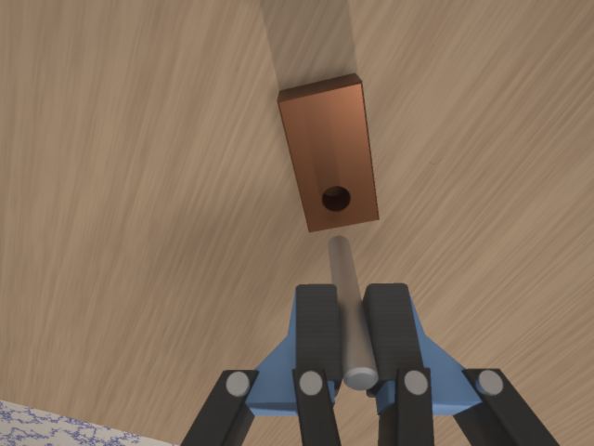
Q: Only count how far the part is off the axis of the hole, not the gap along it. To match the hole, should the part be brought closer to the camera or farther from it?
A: Closer
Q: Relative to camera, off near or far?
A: Far
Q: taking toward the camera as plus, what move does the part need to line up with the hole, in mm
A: +12 mm
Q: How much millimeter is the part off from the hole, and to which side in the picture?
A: 2 mm to the left
